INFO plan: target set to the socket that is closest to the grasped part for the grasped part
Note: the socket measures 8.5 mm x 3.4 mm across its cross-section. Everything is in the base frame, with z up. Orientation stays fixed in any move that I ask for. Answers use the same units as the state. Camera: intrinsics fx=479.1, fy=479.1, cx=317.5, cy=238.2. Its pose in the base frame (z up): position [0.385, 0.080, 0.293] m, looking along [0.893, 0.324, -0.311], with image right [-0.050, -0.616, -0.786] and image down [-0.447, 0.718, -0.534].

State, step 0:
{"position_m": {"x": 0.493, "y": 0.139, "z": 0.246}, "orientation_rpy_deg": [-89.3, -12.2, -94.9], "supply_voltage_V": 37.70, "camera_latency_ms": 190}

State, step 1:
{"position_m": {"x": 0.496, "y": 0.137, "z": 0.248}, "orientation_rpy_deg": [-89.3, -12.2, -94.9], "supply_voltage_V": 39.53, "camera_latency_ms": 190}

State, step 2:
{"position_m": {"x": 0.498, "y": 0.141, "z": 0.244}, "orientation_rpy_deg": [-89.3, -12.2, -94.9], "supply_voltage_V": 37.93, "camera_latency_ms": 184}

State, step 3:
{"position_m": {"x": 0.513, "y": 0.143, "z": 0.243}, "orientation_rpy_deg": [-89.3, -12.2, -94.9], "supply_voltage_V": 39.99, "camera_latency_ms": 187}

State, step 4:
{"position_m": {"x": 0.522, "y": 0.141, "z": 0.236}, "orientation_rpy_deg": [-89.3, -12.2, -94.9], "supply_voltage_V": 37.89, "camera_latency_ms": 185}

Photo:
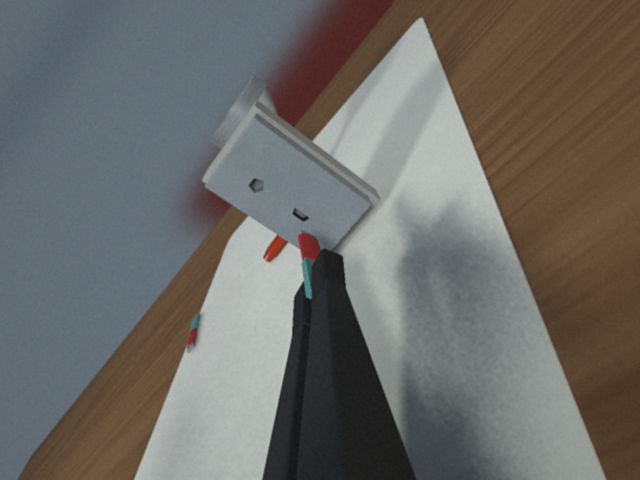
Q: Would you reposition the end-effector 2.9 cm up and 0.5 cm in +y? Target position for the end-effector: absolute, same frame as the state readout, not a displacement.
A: {"x": 0.522, "y": 0.146, "z": 0.265}
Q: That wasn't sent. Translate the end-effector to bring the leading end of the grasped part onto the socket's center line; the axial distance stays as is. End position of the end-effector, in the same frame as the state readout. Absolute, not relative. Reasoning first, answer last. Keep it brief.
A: Now at {"x": 0.522, "y": 0.141, "z": 0.236}
Move by {"x": 0.000, "y": 0.003, "z": 0.000}
x: 0.522 + 0.000 = 0.522
y: 0.141 + 0.003 = 0.144
z: 0.236 + 0.000 = 0.236
Answer: {"x": 0.522, "y": 0.144, "z": 0.236}
